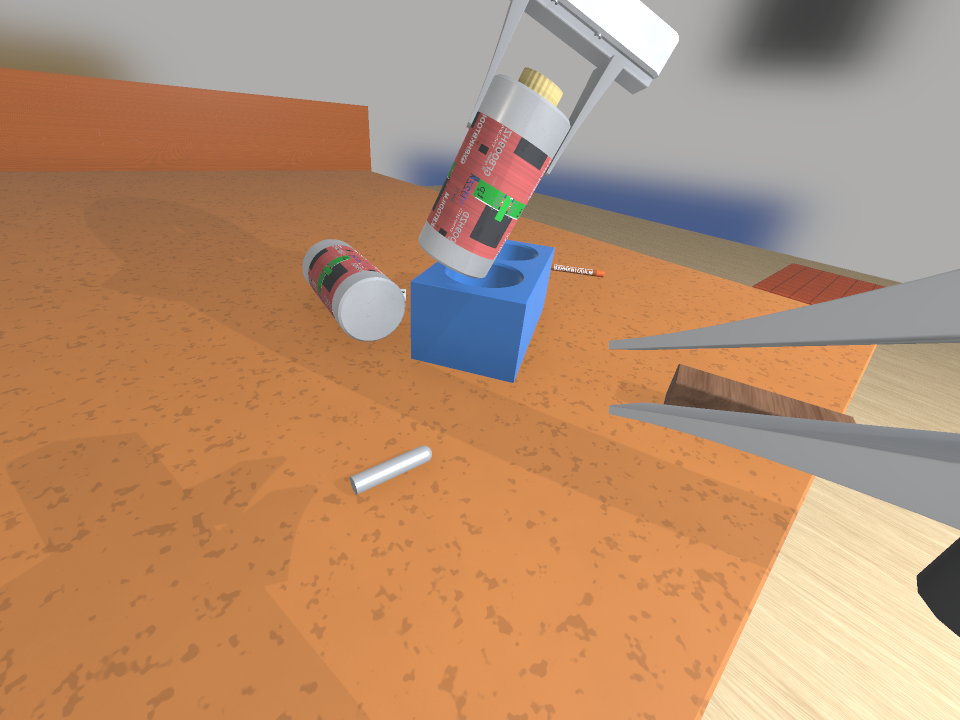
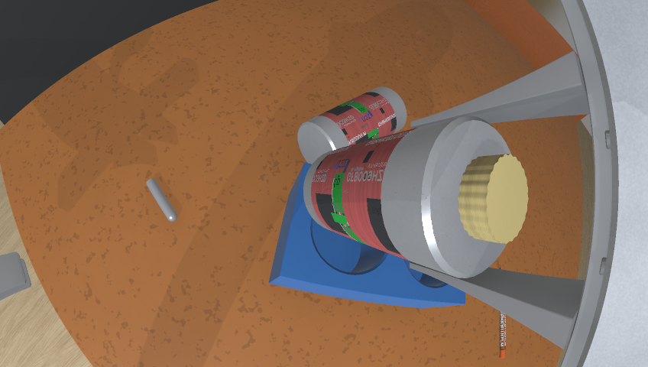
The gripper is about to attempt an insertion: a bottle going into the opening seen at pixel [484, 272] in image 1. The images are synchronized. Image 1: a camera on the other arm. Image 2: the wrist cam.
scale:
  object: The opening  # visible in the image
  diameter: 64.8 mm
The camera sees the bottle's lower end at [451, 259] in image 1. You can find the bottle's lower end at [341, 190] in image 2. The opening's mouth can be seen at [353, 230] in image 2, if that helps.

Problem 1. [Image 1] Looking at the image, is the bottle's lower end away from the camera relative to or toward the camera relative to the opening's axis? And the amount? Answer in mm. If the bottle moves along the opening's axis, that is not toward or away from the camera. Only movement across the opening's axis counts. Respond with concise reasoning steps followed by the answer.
Image 1: leading end at [451, 259], opening at [484, 272]
Image 2: leading end at [341, 190], opening at [353, 230]
Let g be the gap along the axis, d the offset away from image 1's camera, and s the offset to the right in image 1
s ≈ -28.3 mm
In image 1 it looks 8.4 mm out along the axis: 0.94 g + 0.33 d + 0.01 s = 8.4
In image 2 it looks 9.4 mm out along the axis: 0.46 g + 0.79 d - 0.41 s = 9.4
Solving: g = 12.8 mm, d = -10.3 mm
Final answer: toward, 10.3 mm
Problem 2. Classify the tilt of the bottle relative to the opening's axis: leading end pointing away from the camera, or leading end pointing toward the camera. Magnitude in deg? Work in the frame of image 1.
toward, 4°
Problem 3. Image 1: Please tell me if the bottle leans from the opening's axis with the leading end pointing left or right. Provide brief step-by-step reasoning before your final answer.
Leading end at [451, 259]
50 mm back along its center line: [481, 201]
If it were straight, that would be at [455, 193]
The difference has a component of 26.7 px right
At about 1.32 px/mm, that's 26.7 / 1.32 = 20.2 mm
Its tail end leans asin(20.2 / 50) = 24° that way, so its leading end points left
Final answer: left
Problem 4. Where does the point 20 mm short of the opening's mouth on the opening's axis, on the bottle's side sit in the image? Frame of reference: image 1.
[486, 249]
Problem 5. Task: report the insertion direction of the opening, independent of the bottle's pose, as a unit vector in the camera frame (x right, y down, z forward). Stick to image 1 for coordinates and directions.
[-0.09, 0.85, 0.53]
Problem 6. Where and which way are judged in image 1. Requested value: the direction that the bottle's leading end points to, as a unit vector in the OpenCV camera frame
[-0.48, 0.77, 0.41]
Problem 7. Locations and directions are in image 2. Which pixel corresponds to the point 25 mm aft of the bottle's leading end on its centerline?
[357, 191]
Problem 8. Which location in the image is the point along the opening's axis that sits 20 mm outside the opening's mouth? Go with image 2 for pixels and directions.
[364, 223]
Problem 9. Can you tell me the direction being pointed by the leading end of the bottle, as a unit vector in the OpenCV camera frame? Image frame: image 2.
[-0.37, 0.00, 0.93]
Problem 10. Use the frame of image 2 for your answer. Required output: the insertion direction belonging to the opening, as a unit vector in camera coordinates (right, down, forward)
[-0.29, 0.41, 0.86]
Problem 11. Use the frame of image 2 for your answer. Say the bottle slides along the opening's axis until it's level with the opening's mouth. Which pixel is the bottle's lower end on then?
[336, 196]
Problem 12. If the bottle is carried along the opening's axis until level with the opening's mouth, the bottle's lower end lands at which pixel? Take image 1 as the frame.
[451, 274]
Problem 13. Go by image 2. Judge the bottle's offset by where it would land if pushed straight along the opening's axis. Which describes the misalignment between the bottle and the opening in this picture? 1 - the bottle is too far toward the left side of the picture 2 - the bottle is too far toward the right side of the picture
1
